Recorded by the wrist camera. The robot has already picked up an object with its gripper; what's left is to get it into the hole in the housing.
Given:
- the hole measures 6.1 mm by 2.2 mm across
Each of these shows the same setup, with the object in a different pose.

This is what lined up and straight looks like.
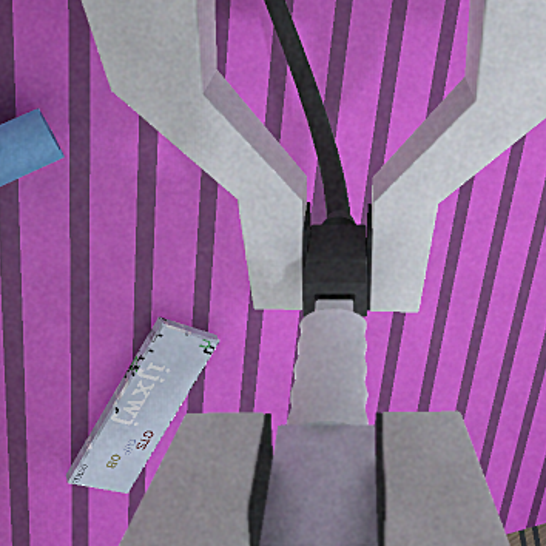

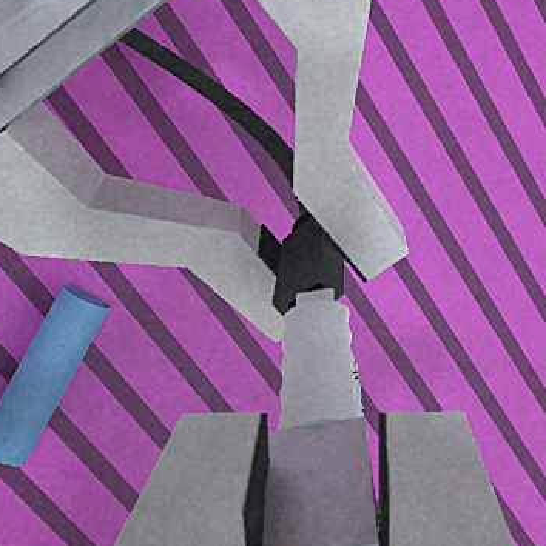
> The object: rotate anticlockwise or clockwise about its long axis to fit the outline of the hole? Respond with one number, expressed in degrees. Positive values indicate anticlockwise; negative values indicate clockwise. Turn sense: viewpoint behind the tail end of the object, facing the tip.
+30

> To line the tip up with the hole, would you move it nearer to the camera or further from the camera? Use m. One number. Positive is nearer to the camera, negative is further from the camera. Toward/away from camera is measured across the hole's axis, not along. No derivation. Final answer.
-0.001

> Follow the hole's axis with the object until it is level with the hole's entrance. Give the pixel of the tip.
(315, 294)

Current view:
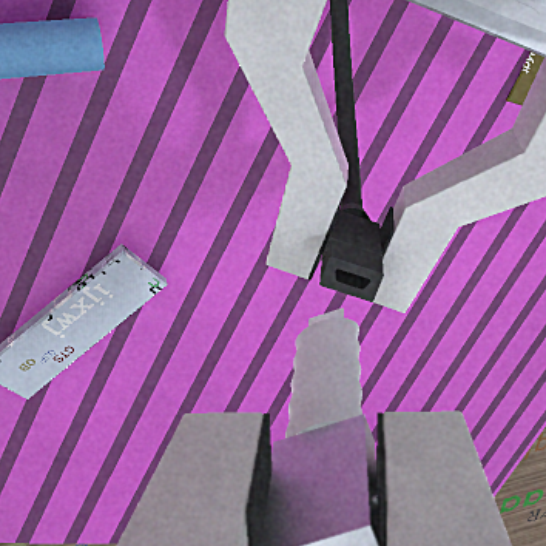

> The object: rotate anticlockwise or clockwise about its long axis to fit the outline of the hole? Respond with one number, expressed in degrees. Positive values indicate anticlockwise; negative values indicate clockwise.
-38

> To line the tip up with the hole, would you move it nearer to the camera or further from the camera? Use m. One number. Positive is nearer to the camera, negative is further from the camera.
-0.001

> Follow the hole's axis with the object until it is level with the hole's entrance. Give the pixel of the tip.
(330, 272)

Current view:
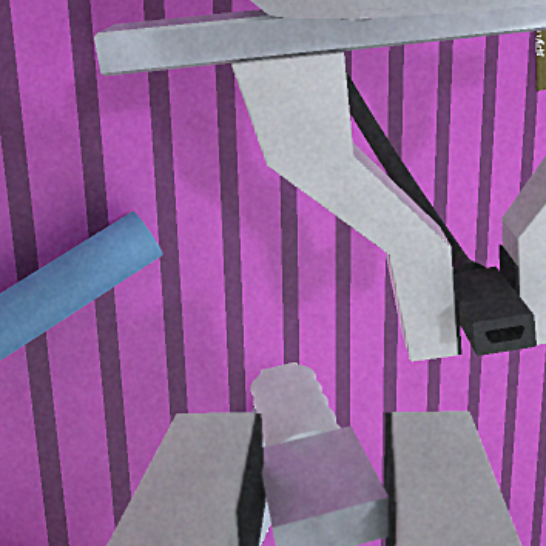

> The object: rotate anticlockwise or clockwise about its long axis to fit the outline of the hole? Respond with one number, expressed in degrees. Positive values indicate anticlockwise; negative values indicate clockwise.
-1

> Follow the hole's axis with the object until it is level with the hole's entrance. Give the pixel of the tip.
(279, 365)

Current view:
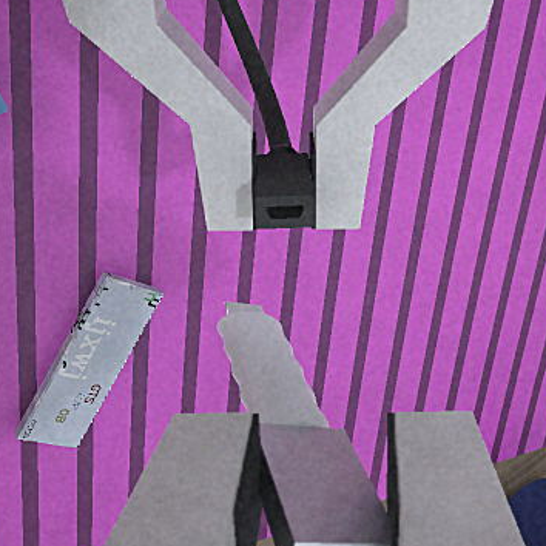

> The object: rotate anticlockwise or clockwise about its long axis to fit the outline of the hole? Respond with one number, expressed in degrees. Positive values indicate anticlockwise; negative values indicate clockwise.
+17

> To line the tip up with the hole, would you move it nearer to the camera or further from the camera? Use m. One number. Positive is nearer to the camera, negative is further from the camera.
+0.008

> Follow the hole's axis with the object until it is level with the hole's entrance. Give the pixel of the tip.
(245, 255)

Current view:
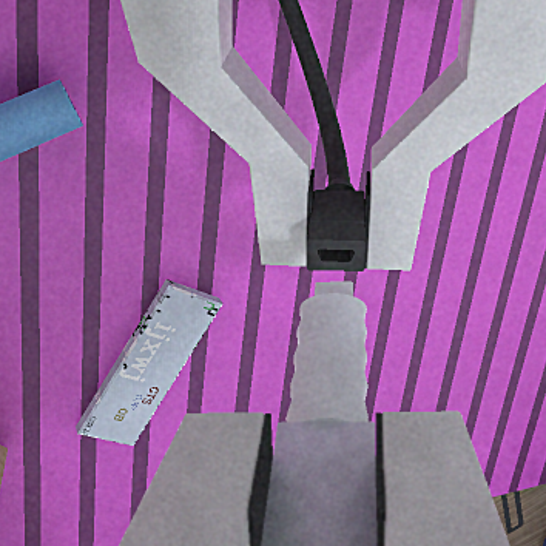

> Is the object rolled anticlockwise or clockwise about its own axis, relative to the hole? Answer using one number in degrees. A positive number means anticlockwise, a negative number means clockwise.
+1

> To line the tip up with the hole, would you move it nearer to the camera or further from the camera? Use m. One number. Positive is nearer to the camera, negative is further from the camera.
-0.003

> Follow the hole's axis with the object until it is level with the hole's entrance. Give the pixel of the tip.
(337, 239)

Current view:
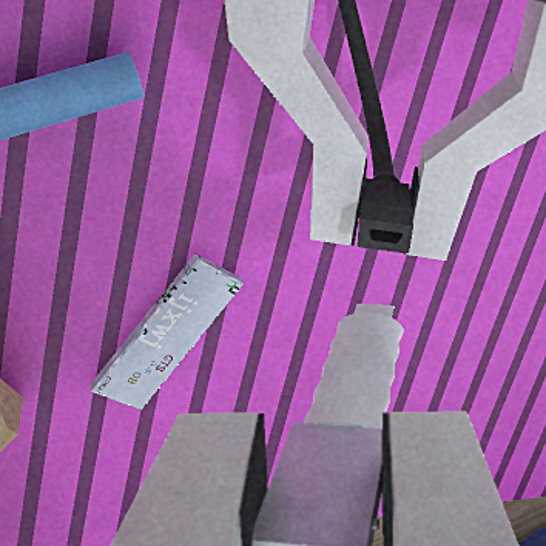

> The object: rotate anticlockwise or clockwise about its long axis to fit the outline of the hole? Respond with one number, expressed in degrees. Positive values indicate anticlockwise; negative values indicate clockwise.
-8

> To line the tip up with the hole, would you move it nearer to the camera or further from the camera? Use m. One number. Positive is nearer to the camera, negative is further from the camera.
-0.001

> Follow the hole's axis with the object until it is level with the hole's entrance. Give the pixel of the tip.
(376, 231)

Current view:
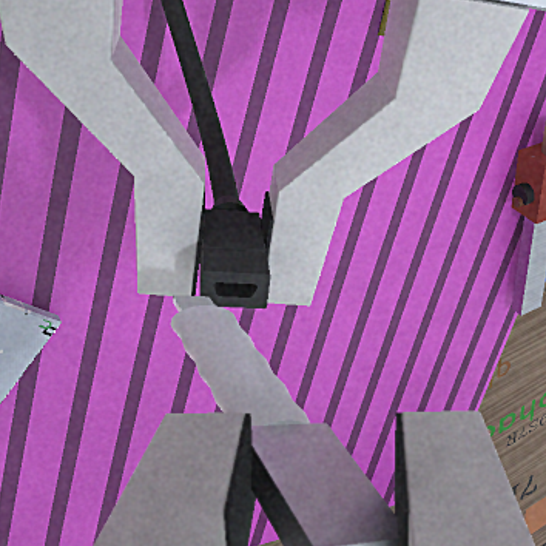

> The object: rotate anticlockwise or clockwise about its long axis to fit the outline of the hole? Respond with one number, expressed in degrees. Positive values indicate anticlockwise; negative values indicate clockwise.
+10

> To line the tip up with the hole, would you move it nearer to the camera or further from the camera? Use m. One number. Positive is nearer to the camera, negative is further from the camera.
+0.001

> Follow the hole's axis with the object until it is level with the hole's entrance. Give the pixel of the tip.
(189, 297)
